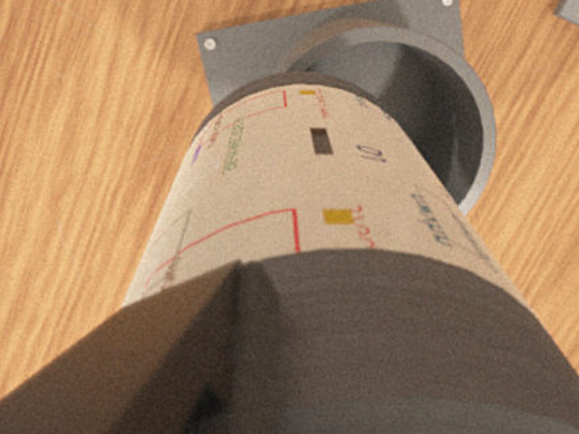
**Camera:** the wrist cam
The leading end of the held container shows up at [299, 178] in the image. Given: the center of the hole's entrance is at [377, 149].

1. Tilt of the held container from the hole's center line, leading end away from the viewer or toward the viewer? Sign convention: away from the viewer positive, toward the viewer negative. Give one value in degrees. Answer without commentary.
-6
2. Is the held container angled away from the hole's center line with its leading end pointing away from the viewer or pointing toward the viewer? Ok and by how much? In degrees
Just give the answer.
6° toward
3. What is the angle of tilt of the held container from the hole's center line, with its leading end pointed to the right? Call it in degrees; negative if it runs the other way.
-1
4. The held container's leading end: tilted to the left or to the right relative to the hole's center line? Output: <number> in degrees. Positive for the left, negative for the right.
1
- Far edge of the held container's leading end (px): [324, 261]
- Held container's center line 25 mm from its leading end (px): [304, 224]
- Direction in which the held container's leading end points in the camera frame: [-0.08, -0.35, 0.93]
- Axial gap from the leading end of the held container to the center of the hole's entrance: 10 mm
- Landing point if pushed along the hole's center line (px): [298, 166]
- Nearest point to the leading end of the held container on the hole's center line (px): [383, 160]
